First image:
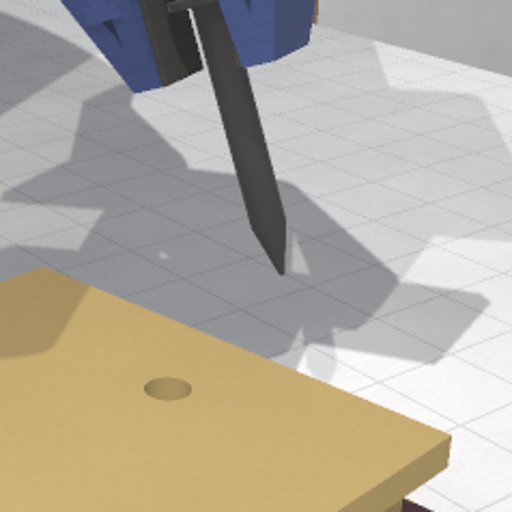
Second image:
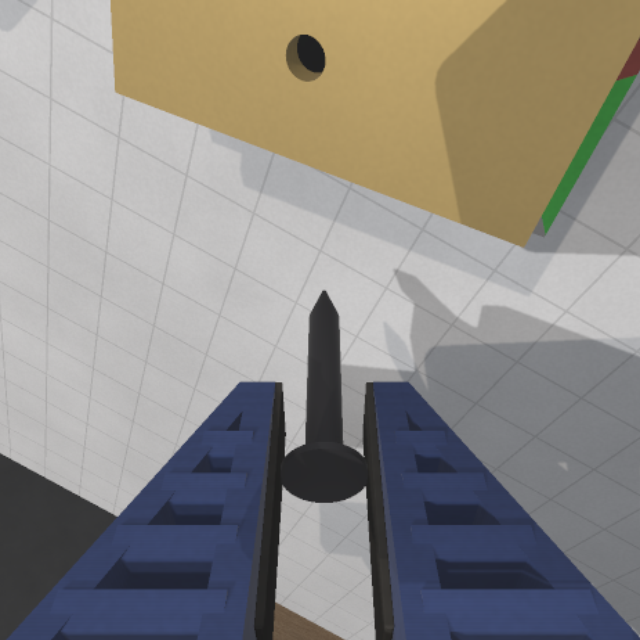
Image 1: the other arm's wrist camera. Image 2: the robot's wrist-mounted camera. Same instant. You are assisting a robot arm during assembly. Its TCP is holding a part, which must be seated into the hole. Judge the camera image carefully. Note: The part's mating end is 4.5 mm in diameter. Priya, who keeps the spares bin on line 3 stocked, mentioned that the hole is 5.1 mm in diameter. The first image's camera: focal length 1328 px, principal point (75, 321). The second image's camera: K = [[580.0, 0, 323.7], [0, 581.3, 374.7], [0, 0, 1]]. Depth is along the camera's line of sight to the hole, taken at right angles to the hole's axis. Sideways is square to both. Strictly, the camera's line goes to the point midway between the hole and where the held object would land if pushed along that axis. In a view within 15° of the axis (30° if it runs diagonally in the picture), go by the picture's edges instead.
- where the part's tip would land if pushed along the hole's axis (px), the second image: (324, 291)
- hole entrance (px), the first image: (167, 388)
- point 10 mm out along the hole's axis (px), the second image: (272, 83)
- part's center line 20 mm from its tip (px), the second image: (324, 380)
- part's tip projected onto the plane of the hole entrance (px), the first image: (282, 276)
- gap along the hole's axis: 0 mm
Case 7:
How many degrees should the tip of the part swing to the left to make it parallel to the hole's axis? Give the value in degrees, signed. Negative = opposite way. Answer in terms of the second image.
-16
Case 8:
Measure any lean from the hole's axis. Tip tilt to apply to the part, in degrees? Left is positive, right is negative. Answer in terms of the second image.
-16°
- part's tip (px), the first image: (282, 274)
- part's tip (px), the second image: (324, 291)
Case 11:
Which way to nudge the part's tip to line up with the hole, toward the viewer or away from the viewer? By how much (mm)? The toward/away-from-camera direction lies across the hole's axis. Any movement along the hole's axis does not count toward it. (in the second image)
toward, 25 mm
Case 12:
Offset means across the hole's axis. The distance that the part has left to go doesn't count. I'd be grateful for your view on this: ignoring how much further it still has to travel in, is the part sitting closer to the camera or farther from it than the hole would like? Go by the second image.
farther
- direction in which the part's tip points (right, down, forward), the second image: [0.00, -0.68, 0.73]
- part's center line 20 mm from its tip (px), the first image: (241, 120)
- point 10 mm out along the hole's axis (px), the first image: (169, 302)
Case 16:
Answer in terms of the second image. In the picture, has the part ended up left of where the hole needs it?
No
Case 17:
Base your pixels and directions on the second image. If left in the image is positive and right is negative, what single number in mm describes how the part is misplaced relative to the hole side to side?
-21 mm
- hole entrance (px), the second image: (305, 58)
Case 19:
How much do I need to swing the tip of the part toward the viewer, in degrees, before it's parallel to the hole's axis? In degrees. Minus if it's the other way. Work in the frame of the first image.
-9
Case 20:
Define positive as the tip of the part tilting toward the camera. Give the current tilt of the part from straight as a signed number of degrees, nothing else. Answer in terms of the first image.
9
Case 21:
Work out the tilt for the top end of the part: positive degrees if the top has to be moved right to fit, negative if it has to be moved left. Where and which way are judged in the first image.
+17°
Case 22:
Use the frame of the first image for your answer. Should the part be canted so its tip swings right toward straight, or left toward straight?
Left
